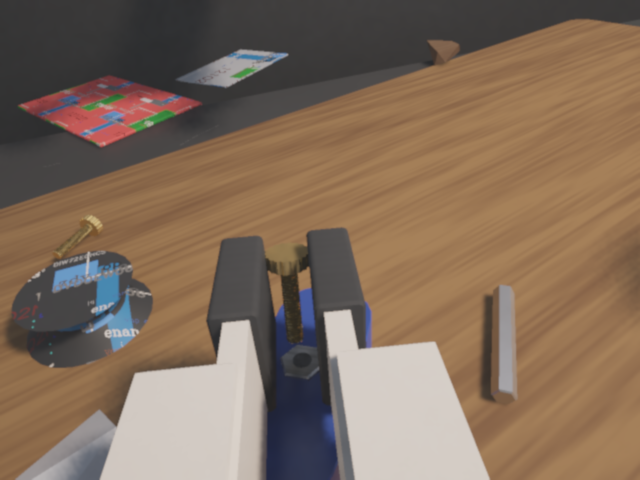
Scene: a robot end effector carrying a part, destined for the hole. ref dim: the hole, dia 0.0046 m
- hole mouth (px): x=302, y=360
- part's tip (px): x=295, y=338
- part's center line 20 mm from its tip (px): x=287, y=261
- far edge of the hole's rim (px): x=301, y=352
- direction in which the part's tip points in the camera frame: [0.06, 0.91, 0.41]
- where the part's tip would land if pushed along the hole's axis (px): x=297, y=354
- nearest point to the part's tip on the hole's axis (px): x=300, y=344
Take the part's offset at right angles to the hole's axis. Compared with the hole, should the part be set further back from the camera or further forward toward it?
Further forward
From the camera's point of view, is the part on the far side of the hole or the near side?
The far side
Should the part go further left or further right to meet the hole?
right
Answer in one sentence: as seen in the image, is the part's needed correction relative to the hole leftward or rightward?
Its needed correction is rightward.
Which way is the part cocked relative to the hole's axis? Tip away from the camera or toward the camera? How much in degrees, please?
toward, 9°
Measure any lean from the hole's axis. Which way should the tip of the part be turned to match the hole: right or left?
Right
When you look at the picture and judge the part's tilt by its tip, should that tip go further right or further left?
The tip should go further right.
